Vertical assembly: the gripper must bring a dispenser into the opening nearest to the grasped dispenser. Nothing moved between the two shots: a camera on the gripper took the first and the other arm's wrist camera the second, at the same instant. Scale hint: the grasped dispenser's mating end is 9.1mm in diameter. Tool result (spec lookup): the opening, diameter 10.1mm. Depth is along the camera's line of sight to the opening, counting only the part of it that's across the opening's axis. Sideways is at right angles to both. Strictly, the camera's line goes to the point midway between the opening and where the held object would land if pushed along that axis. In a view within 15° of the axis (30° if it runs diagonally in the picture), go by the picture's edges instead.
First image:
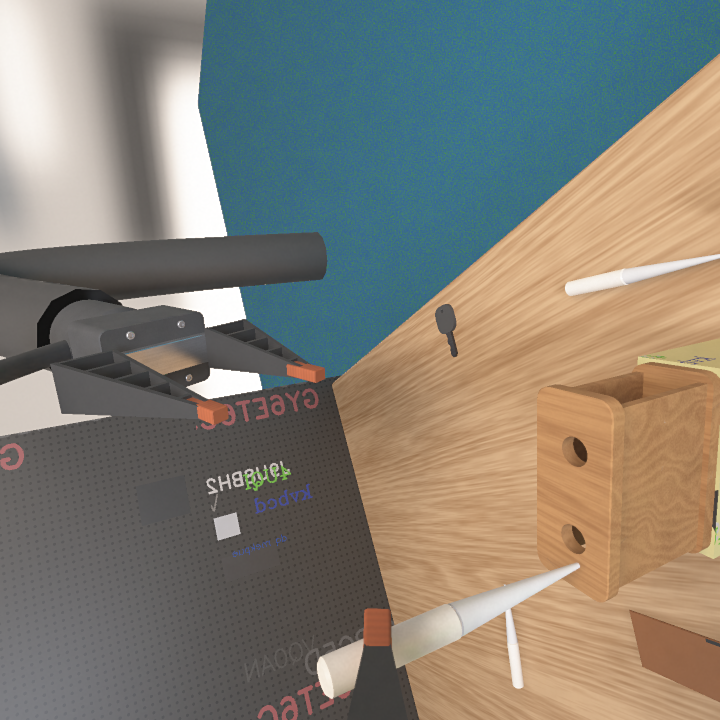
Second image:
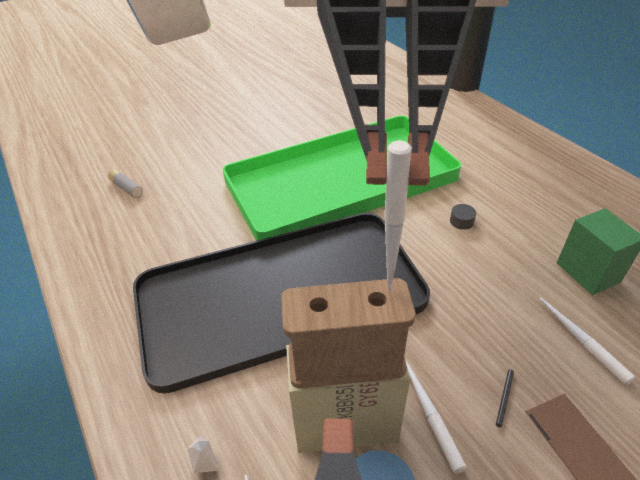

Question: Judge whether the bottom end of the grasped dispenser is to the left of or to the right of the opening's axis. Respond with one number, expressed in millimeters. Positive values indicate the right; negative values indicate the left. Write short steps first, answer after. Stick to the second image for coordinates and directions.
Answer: Tip at (389, 290), opening at (377, 299)
Gap along the axis ≈ 2.0 mm
Pushed straight in, it lands at (389, 292)
Its miss has a component of 11.3 px to the right
Scale that way ≈ 1.86 px/mm
Offset = 11.3 / 1.86 = 6.1 mm
=> +6.1
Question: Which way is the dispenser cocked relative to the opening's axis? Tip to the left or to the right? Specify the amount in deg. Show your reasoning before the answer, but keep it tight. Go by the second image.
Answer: Tip at (389, 290)
50 mm back along its center line: (394, 222)
If it were straight, that would be at (396, 222)
The difference has a component of 2.0 px to the left
At about 2.14 px/mm, that's 2.0 / 2.14 = 0.9 mm
Its back end leans asin(0.9 / 50) = 1° that way, so its tip points to the right
=> 1° right
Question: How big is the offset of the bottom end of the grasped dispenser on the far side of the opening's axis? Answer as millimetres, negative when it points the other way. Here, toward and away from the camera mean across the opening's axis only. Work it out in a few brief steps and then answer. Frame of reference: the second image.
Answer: The second image: tip at (389, 290), opening at (377, 299)
The first image: tip at (577, 565), opening at (573, 539)
Let g be the gap along the axis, d the offset away from the second image's camera, and s the offset to the right in the second image
s ≈ 6.1 mm
In the second image it looks 5.3 mm out along the axis: 0.63 g + 0.78 d - 0.01 s = 5.3
In the first image it looks 2.9 mm out along the axis: 0.75 g - 0.36 d + 0.55 s = 2.9
Solving: g = 1.9 mm, d = 5.3 mm
=> +5.3
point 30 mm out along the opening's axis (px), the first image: (505, 568)
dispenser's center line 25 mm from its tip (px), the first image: (521, 590)
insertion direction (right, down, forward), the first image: [0.89, -0.15, 0.42]
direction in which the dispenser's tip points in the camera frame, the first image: [0.89, -0.13, 0.43]
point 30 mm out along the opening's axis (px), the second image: (380, 260)
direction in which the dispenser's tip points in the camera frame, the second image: [0.05, 0.72, 0.70]
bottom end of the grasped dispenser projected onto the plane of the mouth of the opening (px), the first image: (581, 563)
